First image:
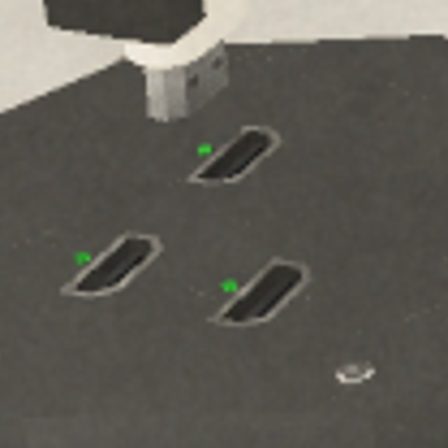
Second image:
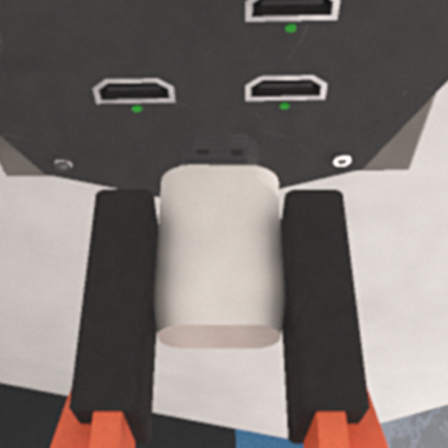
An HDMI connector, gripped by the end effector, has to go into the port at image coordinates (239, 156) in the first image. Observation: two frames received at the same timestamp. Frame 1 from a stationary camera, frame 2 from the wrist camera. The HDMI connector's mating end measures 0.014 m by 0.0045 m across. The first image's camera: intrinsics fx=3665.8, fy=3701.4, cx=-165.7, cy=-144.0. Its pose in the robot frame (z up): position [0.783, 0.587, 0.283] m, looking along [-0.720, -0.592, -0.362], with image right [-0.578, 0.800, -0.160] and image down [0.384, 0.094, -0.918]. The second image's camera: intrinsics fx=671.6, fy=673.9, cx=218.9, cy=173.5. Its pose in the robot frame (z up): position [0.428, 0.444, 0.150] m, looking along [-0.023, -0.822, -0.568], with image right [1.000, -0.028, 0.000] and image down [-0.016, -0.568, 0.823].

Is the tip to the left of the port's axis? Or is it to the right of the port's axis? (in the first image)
Left
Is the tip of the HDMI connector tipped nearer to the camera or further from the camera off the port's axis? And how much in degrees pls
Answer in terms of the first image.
Further, 1°
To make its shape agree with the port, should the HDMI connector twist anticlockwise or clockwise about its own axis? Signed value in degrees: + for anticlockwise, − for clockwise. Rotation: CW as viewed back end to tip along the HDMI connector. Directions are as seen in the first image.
+2
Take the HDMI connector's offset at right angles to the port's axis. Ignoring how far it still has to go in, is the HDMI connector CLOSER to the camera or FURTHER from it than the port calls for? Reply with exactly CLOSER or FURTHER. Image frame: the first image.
CLOSER
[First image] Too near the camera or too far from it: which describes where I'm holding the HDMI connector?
Too near the camera.
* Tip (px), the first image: [193, 98]
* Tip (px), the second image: [219, 141]
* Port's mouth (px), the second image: [133, 91]
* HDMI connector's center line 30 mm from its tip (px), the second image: [219, 287]
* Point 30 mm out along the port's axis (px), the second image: [121, 214]
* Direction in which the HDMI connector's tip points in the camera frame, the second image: [0.00, -0.79, 0.61]
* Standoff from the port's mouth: 18.4 mm
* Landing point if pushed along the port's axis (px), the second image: [219, 68]
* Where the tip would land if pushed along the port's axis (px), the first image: [210, 225]
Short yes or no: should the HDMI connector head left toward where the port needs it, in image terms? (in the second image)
Yes
